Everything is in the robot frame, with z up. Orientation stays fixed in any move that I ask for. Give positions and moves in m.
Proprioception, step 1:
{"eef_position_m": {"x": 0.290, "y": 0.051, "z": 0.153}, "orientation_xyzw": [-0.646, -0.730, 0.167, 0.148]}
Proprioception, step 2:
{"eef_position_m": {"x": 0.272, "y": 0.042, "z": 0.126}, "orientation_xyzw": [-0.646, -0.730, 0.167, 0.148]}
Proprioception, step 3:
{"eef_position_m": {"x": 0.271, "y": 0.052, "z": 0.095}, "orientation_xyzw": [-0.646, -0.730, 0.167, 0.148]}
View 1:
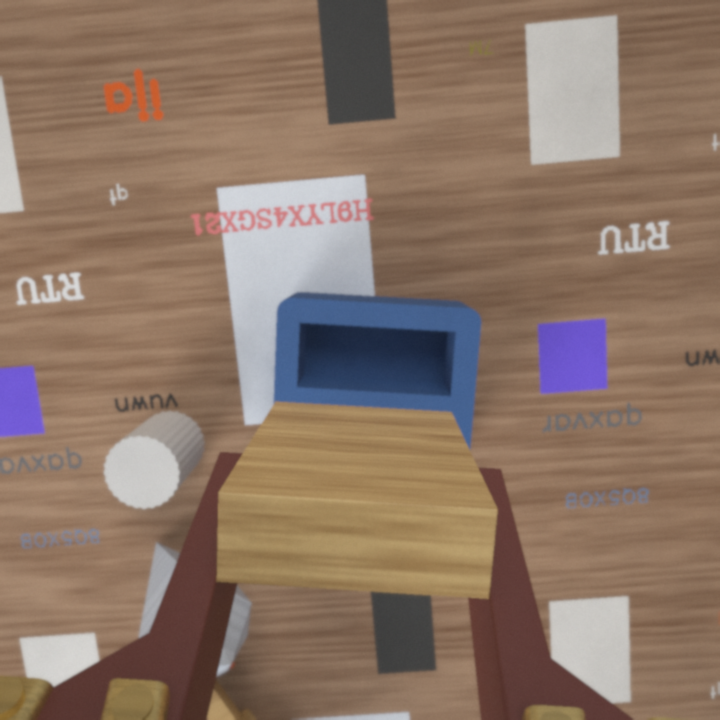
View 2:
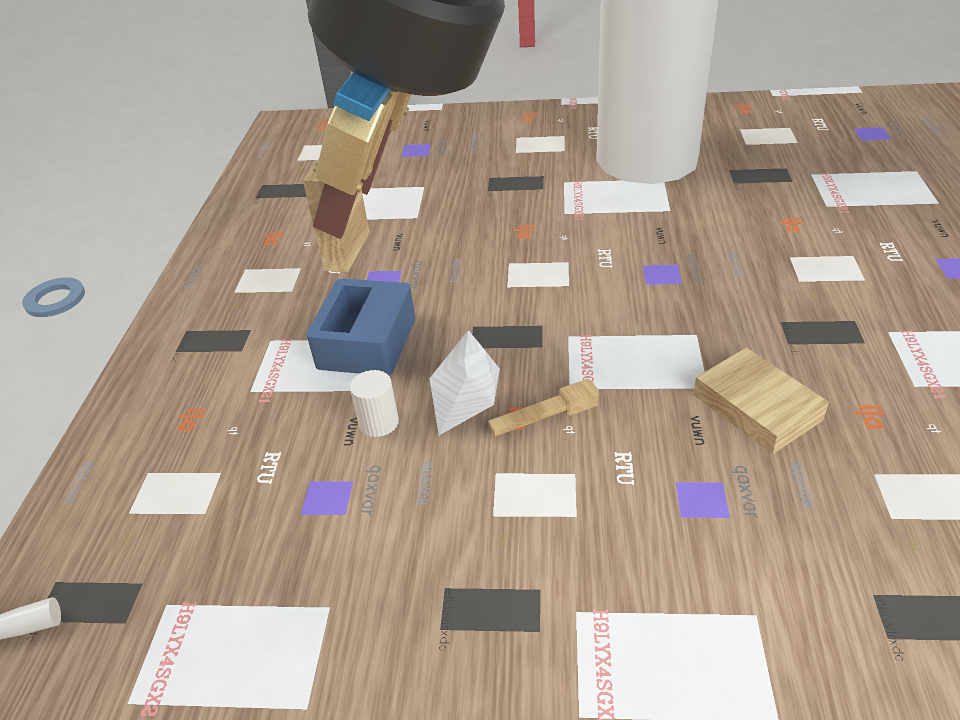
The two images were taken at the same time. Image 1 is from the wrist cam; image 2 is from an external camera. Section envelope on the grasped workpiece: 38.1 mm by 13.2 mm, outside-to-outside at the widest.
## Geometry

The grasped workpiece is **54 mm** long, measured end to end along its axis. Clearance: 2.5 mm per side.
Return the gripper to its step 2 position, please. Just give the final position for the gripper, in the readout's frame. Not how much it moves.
{"x": 0.272, "y": 0.042, "z": 0.126}

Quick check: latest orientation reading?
[-0.646, -0.730, 0.167, 0.148]
